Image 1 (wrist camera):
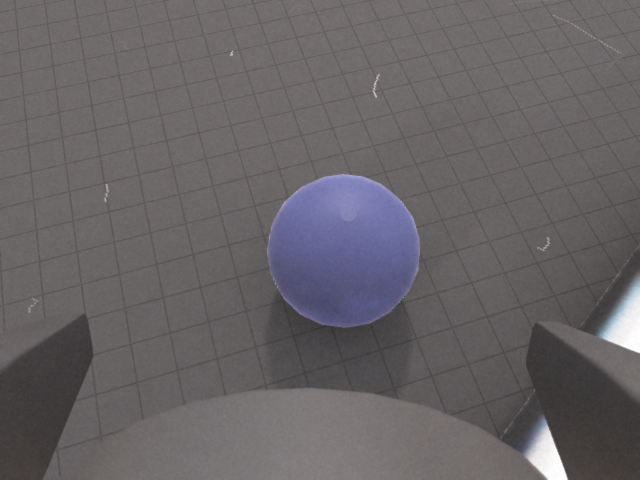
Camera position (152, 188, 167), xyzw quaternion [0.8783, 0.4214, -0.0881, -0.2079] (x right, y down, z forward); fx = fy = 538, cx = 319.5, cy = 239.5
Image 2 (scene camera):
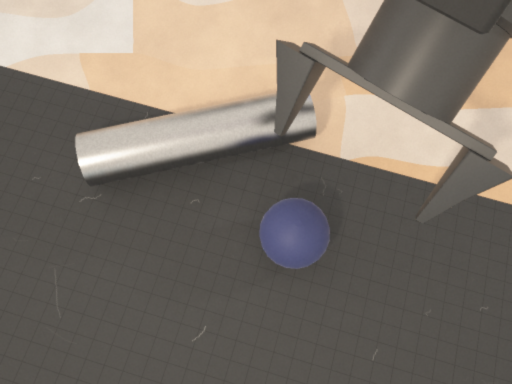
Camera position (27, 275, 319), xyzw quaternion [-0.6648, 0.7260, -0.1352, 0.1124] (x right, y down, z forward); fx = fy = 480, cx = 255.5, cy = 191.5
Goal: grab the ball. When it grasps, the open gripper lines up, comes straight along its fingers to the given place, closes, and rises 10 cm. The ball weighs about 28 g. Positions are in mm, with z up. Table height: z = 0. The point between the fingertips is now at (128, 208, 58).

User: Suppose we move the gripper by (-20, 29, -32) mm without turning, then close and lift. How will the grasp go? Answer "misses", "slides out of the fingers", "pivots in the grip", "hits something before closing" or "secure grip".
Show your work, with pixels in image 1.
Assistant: Open fingertips: (188, 251) and (505, 257)
Their height above the table: 27 mm
Way in: clear.
The fingers overlap it by 17 mm from their tips.
Width at the pads: 42 mm
Once gripped, the pads press on it about 15° from head-on.
Weight: about 28 g
Center of mass: (343, 250)
The pads can hold that.
Answer: secure grip
